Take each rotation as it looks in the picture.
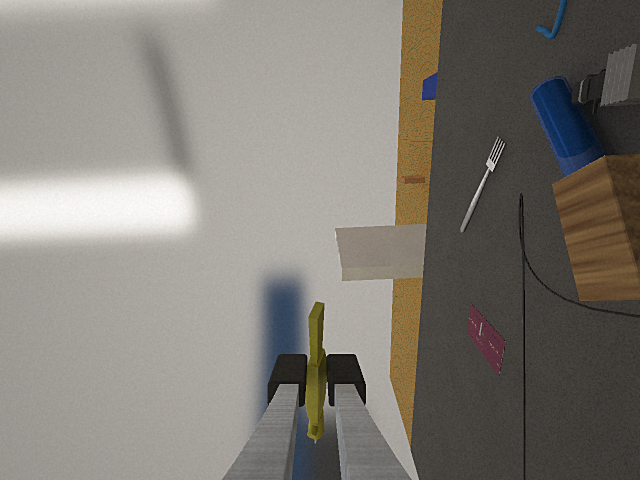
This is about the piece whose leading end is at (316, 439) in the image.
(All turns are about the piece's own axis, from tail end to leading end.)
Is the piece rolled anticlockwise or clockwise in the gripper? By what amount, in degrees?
Clockwise, 18 degrees
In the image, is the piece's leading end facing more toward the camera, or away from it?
Away
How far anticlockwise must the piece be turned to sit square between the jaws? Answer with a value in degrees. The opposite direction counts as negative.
18
